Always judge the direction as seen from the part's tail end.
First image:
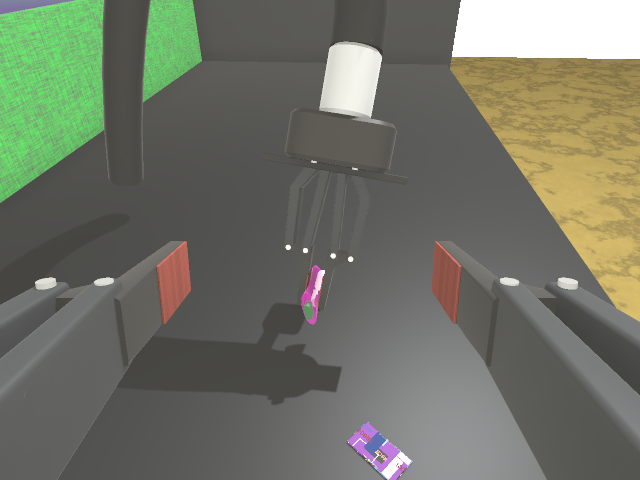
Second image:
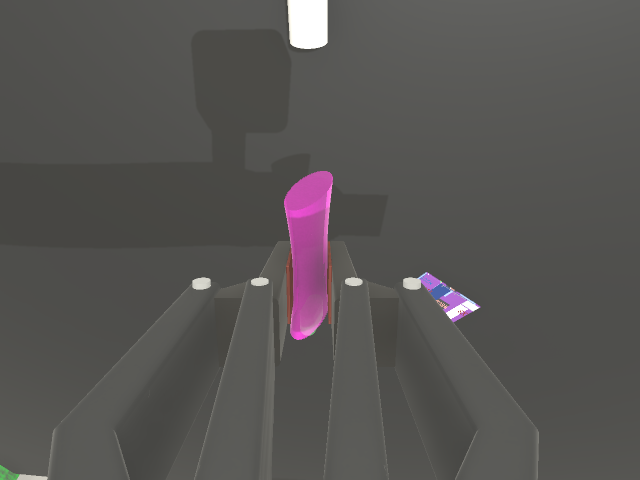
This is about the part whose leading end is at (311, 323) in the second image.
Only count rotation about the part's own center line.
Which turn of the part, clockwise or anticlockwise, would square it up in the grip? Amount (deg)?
Anticlockwise, 19°
